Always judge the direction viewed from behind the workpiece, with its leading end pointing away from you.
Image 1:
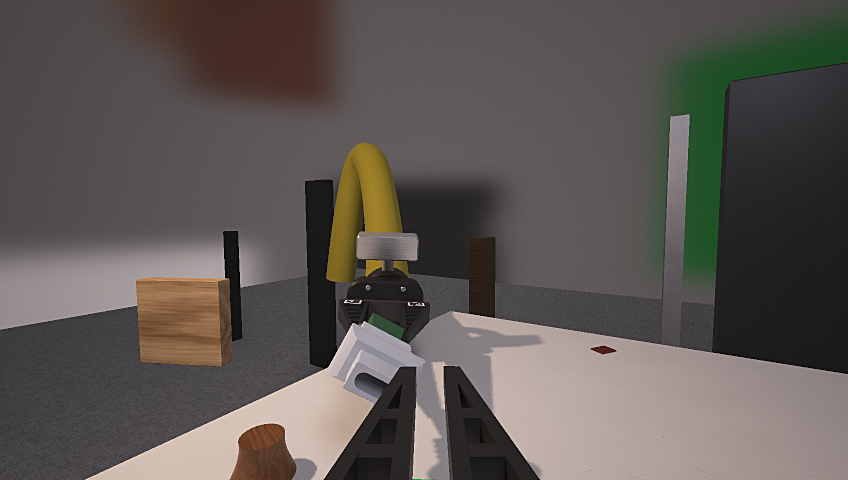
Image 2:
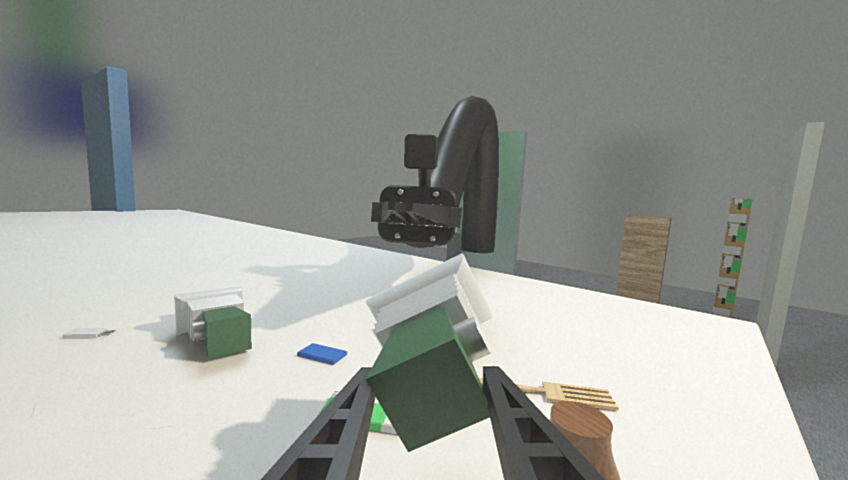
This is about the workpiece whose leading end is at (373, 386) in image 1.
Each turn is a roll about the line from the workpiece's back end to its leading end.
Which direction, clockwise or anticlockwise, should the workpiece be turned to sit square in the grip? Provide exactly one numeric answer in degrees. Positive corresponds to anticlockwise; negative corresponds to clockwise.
-26
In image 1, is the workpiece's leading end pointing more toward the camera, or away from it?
Toward
